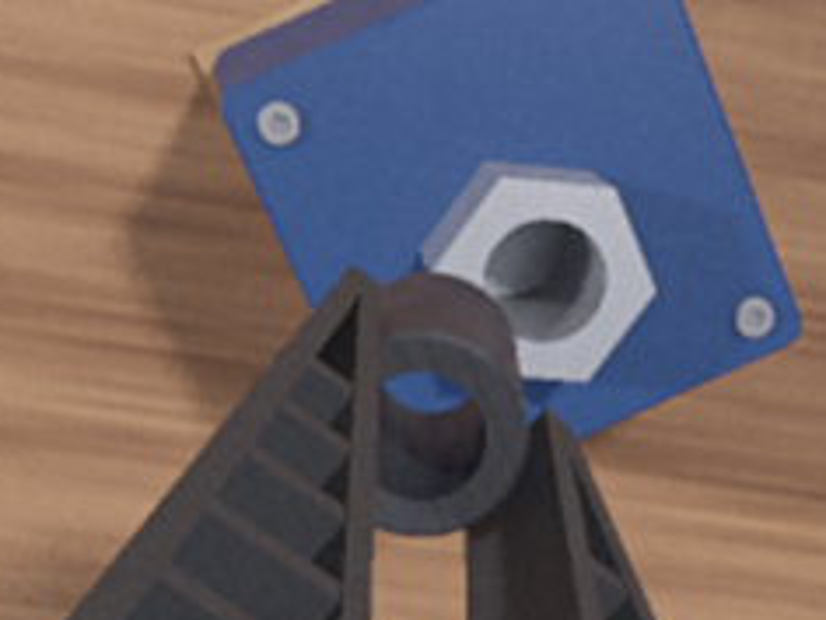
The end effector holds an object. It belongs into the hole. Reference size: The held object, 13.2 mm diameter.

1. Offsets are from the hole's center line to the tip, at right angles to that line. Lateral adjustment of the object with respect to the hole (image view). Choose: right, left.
Right
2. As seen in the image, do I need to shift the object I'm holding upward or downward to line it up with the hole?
downward
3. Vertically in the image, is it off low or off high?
High
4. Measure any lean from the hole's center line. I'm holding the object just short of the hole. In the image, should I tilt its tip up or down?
Up
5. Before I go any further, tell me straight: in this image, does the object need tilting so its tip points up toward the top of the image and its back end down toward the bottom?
Yes
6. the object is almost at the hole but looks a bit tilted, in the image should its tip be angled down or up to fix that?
its tip should be angled up.
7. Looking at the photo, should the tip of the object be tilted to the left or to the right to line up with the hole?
To the left.
